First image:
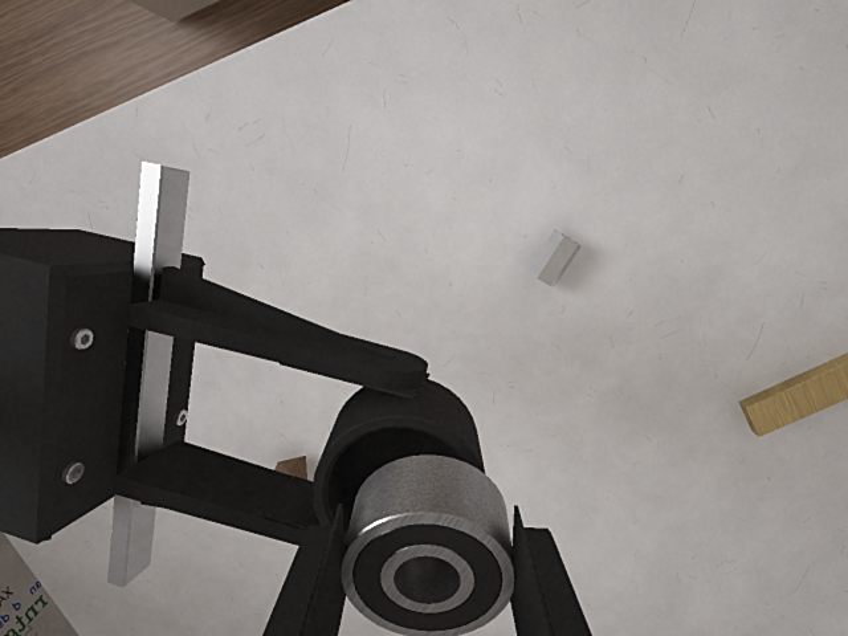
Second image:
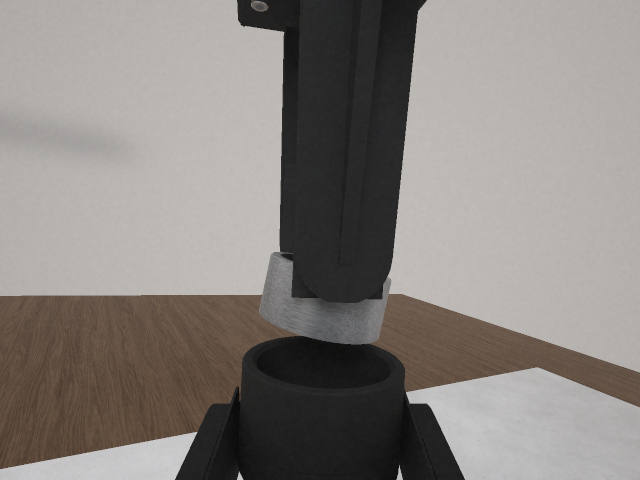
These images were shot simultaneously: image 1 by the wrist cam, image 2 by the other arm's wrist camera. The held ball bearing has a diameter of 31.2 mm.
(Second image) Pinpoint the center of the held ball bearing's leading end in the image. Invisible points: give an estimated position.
(318, 321)

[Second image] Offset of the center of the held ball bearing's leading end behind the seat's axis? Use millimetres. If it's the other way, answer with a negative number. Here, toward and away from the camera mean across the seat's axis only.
6.3

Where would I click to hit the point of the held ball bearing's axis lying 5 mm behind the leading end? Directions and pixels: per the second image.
(323, 302)

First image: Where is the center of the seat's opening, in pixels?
(399, 497)

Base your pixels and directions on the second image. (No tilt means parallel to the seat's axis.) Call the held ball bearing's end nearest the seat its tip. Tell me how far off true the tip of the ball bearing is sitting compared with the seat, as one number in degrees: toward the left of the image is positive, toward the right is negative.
9°

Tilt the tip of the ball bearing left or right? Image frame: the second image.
Right

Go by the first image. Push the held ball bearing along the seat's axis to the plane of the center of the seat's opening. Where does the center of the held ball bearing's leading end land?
(429, 495)

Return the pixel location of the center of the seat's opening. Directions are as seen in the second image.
(323, 358)

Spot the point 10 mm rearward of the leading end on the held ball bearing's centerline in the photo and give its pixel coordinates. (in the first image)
(428, 557)

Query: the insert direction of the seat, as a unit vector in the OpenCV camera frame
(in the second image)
[-0.06, 1.00, 0.04]

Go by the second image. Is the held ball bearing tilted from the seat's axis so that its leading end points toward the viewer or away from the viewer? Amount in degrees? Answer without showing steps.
0°

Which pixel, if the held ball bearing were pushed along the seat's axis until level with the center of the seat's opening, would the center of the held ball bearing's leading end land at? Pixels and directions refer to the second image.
(317, 349)

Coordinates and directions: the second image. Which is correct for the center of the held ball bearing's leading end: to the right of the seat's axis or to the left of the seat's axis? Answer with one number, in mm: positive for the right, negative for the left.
-1.7

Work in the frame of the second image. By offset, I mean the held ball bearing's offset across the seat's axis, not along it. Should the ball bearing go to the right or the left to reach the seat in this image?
The right

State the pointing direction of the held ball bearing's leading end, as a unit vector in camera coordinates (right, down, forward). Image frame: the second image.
[-0.21, 0.98, 0.04]

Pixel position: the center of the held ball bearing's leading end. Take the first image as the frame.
(429, 517)

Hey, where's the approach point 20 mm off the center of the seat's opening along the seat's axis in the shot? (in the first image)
(393, 563)

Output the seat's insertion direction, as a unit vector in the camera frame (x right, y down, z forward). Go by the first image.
[0.01, -0.25, 0.97]

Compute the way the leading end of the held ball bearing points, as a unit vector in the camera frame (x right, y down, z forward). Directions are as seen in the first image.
[0.04, -0.39, 0.92]

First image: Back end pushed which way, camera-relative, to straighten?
Toward the camera.

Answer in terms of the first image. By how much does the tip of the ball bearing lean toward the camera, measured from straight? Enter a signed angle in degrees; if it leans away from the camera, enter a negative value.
9°
